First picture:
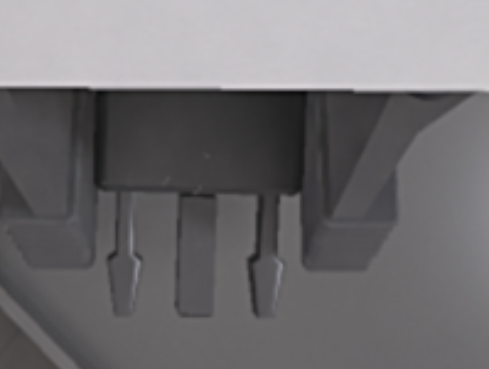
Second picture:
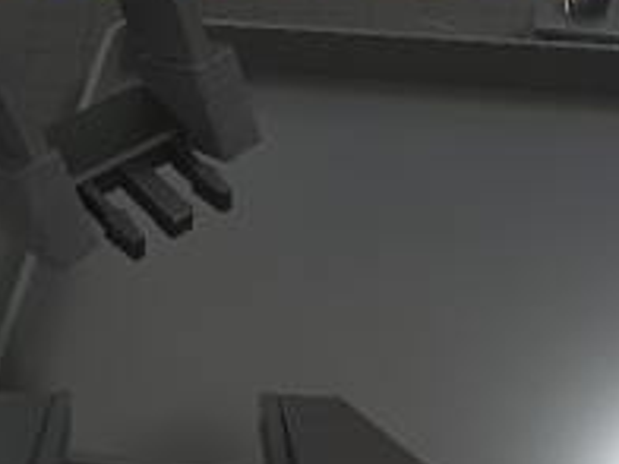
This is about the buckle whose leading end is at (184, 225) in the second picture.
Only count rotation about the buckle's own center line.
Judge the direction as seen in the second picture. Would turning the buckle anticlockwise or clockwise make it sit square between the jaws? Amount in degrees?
6 degrees anticlockwise
